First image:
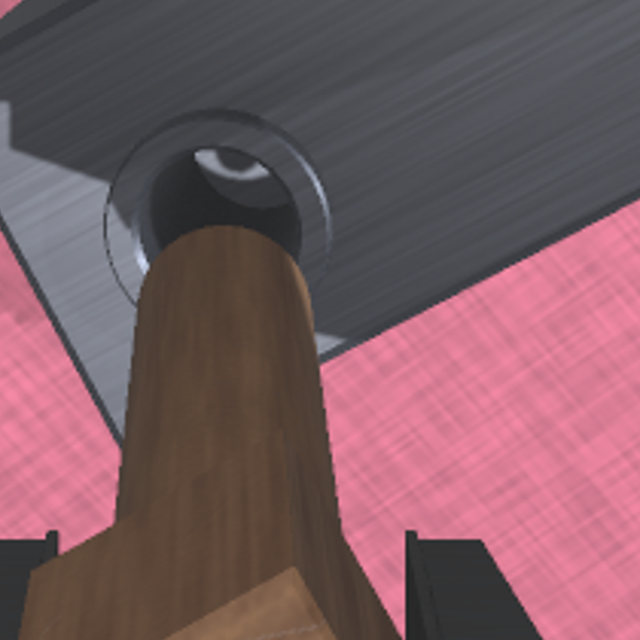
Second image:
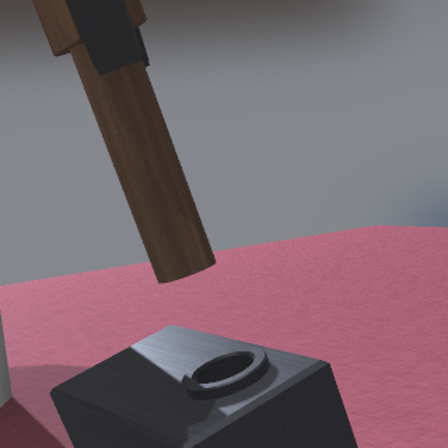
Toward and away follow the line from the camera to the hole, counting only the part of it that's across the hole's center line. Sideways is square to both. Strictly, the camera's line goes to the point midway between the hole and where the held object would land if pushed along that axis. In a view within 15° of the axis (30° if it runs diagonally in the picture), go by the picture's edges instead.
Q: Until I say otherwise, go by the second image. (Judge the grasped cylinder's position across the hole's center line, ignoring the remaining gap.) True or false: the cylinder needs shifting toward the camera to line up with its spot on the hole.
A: True
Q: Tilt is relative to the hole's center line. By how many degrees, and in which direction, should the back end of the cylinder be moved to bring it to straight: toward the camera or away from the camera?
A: 8.1°, toward the camera
